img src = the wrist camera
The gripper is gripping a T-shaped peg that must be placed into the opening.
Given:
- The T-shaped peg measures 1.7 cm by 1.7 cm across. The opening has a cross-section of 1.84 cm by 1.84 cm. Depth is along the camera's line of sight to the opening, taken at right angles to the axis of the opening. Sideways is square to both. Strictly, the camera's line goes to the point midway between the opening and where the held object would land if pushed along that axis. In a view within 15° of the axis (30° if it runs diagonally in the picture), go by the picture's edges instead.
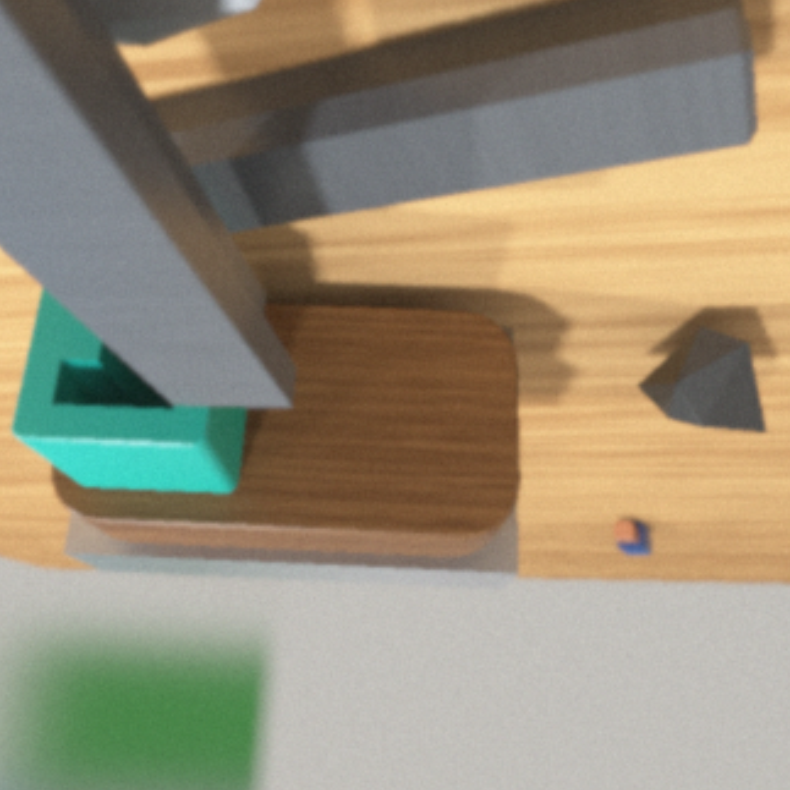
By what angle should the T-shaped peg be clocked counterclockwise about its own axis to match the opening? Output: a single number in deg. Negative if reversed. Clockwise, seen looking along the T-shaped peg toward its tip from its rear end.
+1

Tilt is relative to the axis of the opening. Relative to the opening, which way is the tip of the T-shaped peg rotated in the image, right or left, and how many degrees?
Right, 6 degrees

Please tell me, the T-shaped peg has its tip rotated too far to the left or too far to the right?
Too far to the right.

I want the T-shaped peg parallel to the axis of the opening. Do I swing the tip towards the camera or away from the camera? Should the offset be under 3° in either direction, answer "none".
away

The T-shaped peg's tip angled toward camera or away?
toward

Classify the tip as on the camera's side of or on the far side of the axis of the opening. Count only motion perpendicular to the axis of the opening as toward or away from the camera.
camera's side

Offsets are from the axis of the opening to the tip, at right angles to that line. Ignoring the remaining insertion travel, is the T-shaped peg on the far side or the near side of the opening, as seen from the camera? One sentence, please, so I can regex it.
It is on the near side.
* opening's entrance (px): (122,349)
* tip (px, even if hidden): (242,351)
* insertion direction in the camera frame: [0.01, 0.42, 0.91]
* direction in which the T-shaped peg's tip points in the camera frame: [0.14, 0.42, 0.90]
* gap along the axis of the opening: 0.86 cm
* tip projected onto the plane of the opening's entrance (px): (250,371)
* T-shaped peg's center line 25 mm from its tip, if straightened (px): (213,276)
